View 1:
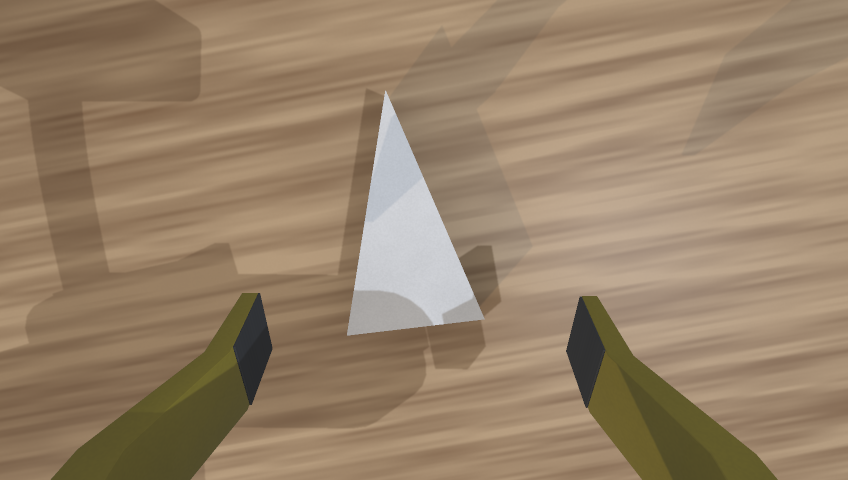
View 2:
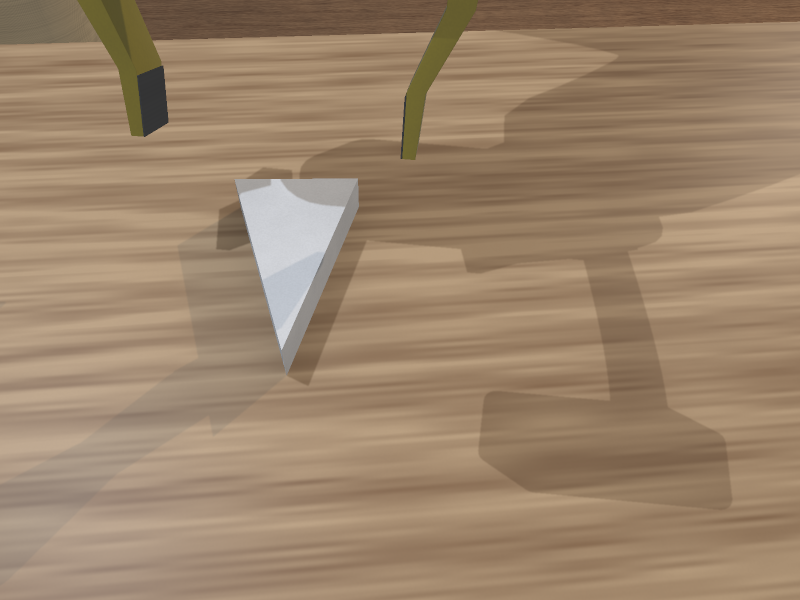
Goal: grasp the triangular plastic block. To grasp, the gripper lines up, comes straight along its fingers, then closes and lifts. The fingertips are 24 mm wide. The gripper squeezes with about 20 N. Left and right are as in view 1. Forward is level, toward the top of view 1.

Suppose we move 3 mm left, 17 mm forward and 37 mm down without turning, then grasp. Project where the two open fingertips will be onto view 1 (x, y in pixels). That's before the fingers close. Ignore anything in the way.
(287, 251) and (535, 254)

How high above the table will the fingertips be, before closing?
11 mm

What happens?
It's held firmly, and lifts cleanly.
